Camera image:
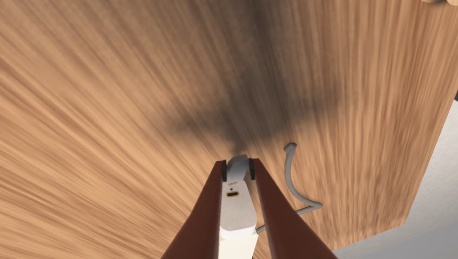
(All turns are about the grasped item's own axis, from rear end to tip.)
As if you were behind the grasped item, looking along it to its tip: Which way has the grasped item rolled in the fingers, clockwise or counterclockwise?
counterclockwise
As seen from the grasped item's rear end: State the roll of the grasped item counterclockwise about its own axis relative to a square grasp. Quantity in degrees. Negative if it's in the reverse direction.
18
